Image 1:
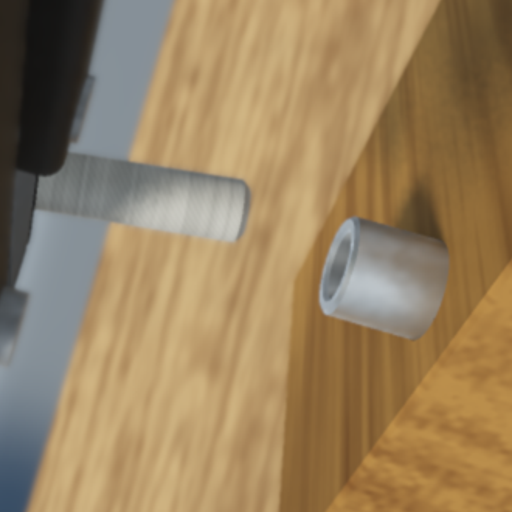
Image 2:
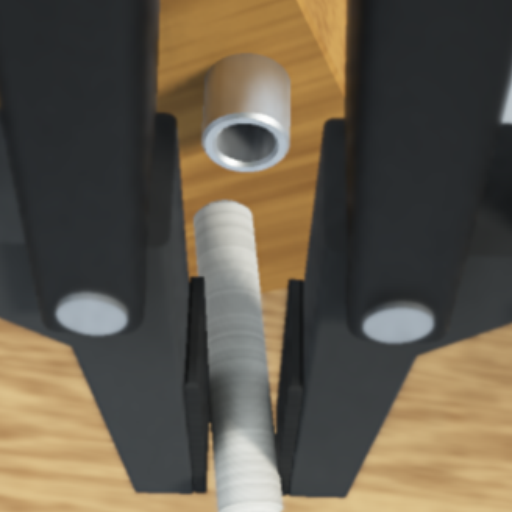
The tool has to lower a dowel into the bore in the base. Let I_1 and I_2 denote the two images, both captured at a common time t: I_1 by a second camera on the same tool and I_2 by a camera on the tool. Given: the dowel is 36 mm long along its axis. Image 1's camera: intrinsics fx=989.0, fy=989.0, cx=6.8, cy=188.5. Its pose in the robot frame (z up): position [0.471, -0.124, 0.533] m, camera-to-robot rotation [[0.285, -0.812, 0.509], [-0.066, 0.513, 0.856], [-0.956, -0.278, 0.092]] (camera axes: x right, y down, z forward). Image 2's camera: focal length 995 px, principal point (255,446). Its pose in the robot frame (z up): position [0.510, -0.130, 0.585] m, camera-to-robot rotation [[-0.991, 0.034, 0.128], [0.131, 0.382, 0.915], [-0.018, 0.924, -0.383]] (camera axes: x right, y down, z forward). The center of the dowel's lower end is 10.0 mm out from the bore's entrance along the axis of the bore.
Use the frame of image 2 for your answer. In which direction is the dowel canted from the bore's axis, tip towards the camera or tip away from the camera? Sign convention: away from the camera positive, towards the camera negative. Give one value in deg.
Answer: -2
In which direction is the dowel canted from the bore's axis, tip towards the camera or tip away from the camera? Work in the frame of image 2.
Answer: towards
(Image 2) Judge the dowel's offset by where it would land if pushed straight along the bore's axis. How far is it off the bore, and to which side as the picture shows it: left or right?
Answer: 2.4 mm to the left
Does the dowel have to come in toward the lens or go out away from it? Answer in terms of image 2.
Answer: out
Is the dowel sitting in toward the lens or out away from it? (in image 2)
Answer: in
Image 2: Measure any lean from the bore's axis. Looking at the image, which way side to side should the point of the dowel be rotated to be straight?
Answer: Right
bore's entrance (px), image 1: (336,264)
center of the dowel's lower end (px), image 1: (245,212)
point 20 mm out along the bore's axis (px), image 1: (142,208)
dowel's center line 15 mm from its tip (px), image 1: (98,188)
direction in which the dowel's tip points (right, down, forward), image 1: [0.98, 0.16, -0.09]
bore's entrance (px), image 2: (245,145)
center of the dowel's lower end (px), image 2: (222,213)
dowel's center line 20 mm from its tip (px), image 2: (237,376)
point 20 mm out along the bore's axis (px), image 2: (241,294)
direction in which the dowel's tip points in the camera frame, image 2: [-0.09, -0.94, 0.34]
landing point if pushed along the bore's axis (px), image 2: (224,140)
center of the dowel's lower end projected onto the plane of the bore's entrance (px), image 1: (343,240)
